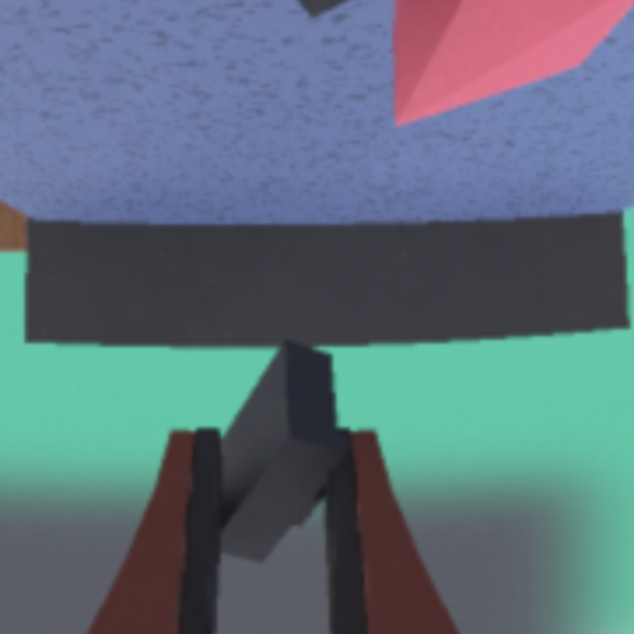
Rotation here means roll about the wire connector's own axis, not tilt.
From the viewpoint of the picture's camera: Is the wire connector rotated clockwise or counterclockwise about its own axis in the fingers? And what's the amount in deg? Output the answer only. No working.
24° clockwise

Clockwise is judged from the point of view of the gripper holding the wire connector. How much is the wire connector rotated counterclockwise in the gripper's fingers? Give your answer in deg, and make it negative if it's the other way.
-24
